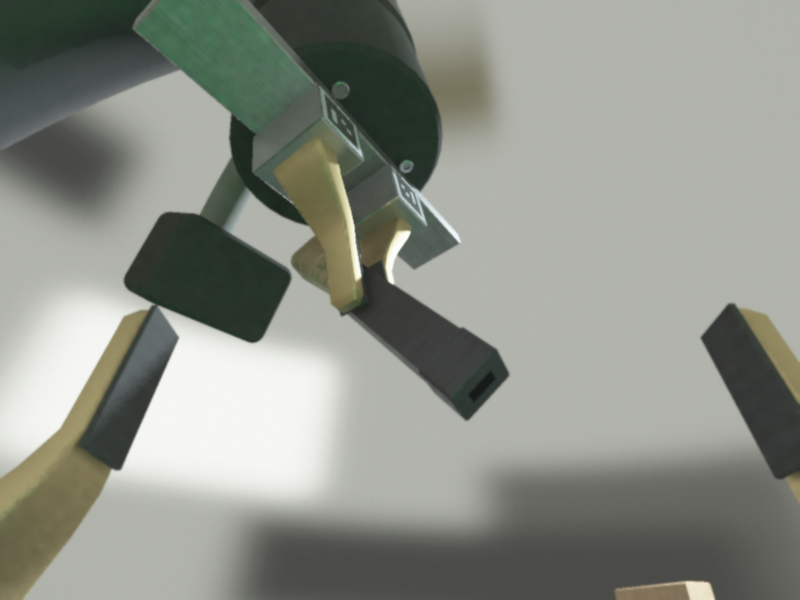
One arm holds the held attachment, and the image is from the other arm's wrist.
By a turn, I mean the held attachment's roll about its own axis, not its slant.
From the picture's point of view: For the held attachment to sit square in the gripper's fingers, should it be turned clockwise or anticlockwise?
anticlockwise
